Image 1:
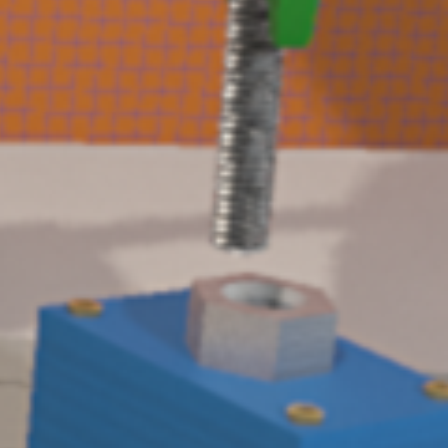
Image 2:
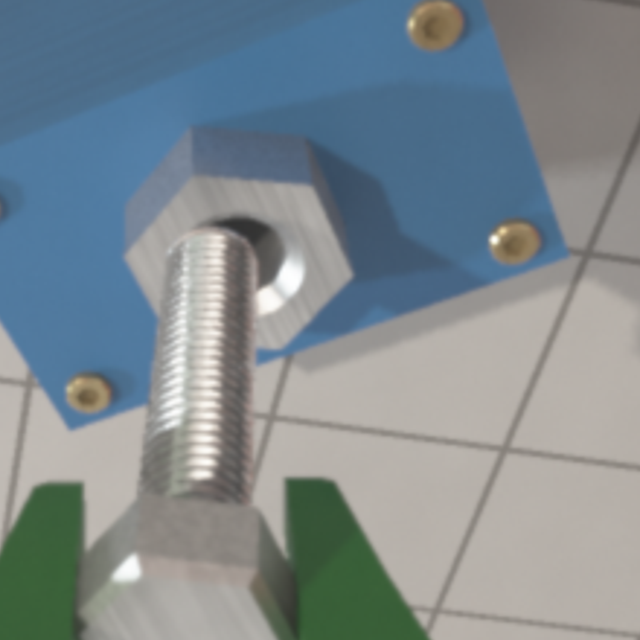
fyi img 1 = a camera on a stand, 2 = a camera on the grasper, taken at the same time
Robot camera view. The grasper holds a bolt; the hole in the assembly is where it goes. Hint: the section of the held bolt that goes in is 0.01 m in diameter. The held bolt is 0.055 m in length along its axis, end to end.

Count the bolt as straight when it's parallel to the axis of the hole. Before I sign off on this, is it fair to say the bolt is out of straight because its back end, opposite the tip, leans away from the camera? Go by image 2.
No
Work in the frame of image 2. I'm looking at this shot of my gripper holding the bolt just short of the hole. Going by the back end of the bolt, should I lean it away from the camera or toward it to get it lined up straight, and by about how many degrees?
Away from the camera, 3.6°
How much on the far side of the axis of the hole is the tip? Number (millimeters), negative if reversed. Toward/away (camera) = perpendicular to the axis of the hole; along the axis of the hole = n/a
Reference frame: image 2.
-6.9
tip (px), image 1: [239, 245]
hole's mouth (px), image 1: [265, 295]
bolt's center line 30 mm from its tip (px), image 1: [253, 66]
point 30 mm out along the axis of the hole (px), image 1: [286, 119]
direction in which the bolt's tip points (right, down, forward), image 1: [-0.14, 0.89, 0.44]
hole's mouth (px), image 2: [239, 266]
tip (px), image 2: [211, 265]
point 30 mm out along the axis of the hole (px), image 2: [251, 442]
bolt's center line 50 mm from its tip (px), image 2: [187, 597]
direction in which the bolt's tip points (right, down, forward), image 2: [0.06, -0.58, 0.81]
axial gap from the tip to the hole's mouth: 9.6 mm
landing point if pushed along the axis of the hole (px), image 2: [209, 216]
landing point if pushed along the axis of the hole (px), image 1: [232, 300]
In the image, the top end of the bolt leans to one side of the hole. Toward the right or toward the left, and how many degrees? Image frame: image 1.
Toward the left, 1.9°
